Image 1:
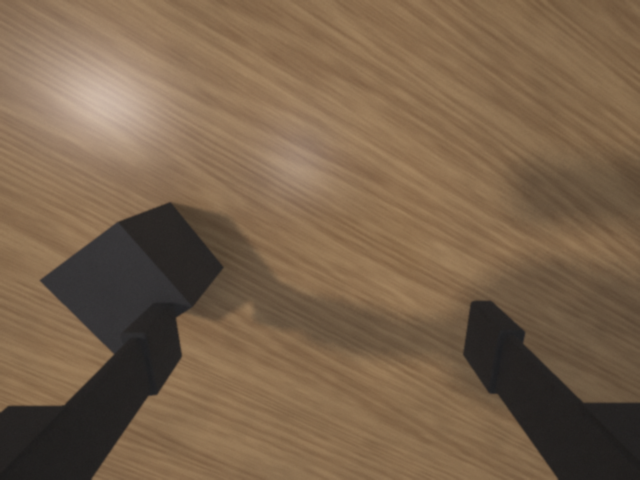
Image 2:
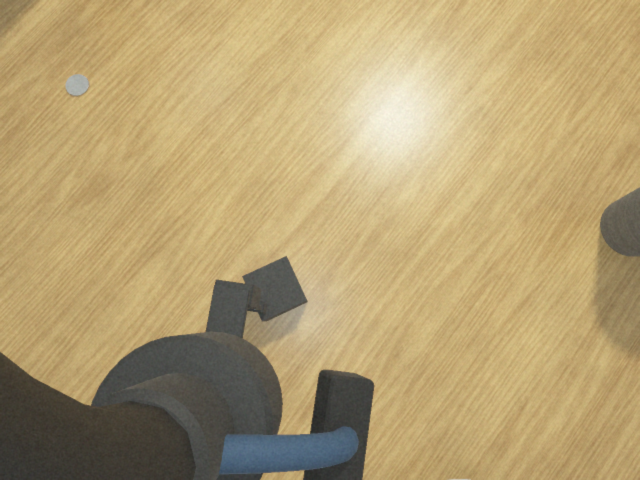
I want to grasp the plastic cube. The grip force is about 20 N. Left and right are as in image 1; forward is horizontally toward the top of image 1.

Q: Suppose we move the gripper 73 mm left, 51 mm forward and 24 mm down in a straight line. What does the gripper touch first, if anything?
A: The plastic cube
